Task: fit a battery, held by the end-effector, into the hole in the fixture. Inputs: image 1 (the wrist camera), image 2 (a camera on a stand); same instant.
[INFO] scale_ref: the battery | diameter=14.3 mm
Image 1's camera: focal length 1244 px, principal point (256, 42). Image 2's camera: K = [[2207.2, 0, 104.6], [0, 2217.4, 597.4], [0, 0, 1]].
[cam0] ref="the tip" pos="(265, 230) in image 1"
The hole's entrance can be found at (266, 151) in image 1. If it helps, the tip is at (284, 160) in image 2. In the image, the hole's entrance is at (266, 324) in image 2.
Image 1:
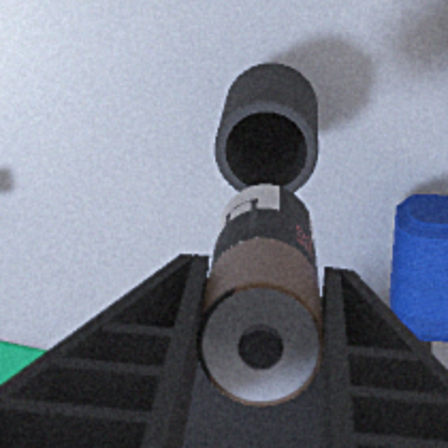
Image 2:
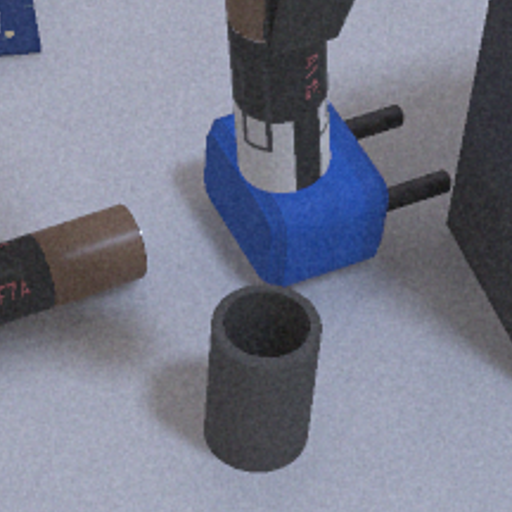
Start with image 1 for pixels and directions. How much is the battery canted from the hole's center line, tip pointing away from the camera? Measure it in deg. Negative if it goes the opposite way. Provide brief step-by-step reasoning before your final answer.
If it were straight, the battery would be seen about 21° from end-on
It's seen about 15° from end-on
Its tail end leans 21 - 15 = 6° towards the camera, so its tip points away from the camera
Answer: 6
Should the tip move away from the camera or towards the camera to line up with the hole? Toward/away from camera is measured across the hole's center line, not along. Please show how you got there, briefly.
Image 1: tip at (265, 230), hole at (266, 151)
Image 2: tip at (284, 160), hole at (266, 324)
Let g be the gap along the axis, d the offset away from image 1's camera, and s the offset to the right in image 1
s ≈ 1.3 mm
In image 1 it looks 11.8 mm out along the axis: 0.3 g + 0.95 d - 0.01 s = 11.8
In image 2 it looks 25.3 mm out along the axis: 0.66 g + 0.34 d + 0.67 s = 25.3
Solving: g = 36.6 mm, d = 0.9 mm
Answer: towards
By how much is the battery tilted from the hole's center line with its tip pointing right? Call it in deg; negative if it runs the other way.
-1
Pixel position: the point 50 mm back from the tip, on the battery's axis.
(260, 345)
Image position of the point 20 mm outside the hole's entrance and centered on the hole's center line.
(261, 188)
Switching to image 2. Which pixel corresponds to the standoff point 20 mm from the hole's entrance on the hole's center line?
(275, 241)
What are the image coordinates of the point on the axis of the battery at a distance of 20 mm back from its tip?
(278, 64)
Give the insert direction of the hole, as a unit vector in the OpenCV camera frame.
[-0.01, 0.56, 0.83]
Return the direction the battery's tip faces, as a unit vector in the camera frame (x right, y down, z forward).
[0.11, 0.53, 0.84]
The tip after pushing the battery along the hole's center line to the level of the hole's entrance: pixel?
(268, 317)
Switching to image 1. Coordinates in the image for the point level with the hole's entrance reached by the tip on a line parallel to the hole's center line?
(273, 156)
